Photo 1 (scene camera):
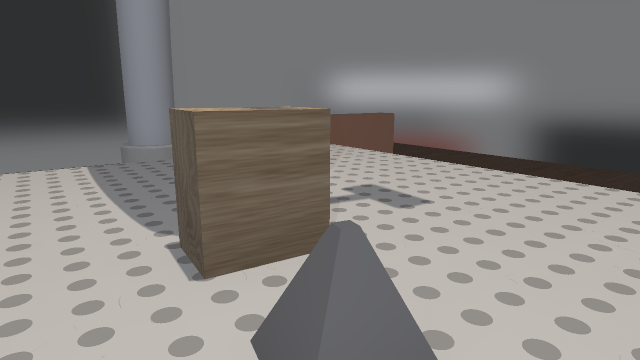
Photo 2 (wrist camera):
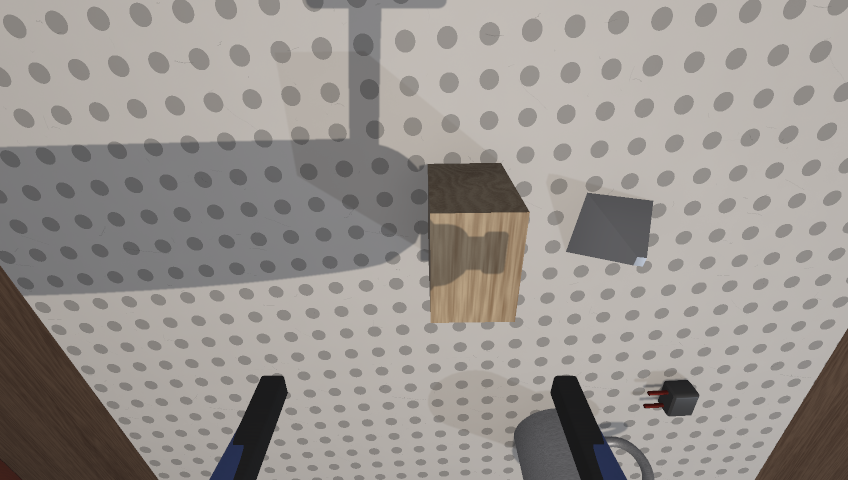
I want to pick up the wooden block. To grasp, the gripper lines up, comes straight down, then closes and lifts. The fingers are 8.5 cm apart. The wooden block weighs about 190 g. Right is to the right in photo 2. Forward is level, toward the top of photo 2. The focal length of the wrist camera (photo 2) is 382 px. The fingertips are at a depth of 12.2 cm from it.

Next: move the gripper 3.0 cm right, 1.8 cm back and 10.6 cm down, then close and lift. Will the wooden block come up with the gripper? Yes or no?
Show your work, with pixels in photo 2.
Open fingertips: (399, 256) and (543, 256)
Their height above the table: 7.1 cm
Way in: clear.
The fingers overlap it by 1.1 cm from their tips.
Width at the pads: 5.1 cm
Once gripped, the pads press on it head-on.
Weight: about 190 g
Center of mass: (468, 237), 0.4 cm horizontally from the middle of where it's gripped
The pads can hold that.
Answer: Yes
